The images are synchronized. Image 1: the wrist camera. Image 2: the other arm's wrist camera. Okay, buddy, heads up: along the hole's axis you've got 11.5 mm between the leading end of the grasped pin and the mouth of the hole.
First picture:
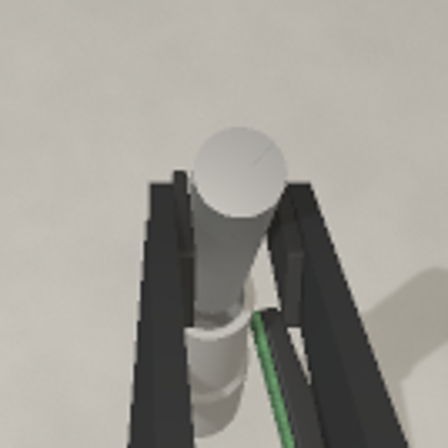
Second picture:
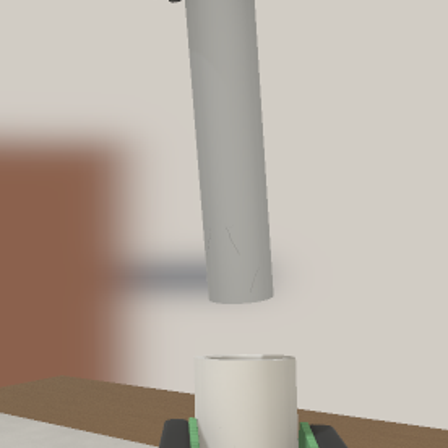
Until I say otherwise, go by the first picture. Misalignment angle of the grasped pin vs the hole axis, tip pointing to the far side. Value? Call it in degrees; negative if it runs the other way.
+13
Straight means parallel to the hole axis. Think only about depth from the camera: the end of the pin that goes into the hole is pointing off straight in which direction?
Away from the camera
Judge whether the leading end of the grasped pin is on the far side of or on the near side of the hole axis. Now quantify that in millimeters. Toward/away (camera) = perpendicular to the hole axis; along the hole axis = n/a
Near side, 2.2 mm
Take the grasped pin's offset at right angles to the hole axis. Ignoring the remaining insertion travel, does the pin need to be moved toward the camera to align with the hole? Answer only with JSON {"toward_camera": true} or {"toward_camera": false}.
{"toward_camera": false}
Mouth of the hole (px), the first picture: [208, 294]
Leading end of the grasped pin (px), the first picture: [211, 282]
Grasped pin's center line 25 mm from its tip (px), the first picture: [217, 258]
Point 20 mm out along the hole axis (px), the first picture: [213, 254]
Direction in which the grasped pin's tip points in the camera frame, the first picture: [0.02, 0.27, 0.96]
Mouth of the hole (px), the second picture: [243, 357]
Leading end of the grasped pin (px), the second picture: [240, 297]
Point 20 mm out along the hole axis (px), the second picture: [241, 254]
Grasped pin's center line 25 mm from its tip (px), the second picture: [231, 165]
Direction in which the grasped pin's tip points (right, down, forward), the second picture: [0.10, 0.98, 0.14]
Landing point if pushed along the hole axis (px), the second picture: [242, 357]
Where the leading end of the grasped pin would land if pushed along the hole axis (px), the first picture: [208, 304]
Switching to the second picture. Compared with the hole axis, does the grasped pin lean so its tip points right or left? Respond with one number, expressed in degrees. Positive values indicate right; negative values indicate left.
+3
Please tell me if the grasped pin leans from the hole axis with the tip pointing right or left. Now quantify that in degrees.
Right, 3°
